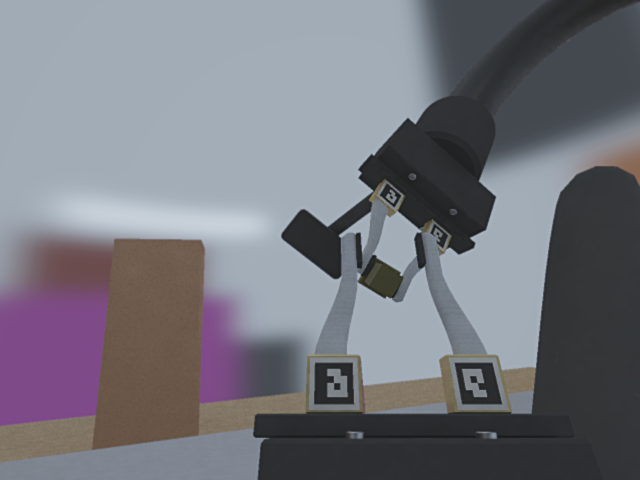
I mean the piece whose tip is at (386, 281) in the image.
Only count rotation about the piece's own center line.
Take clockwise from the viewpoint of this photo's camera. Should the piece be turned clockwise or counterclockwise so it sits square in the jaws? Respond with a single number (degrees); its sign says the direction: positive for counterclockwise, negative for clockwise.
-7

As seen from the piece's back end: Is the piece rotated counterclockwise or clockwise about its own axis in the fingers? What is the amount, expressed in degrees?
7° clockwise
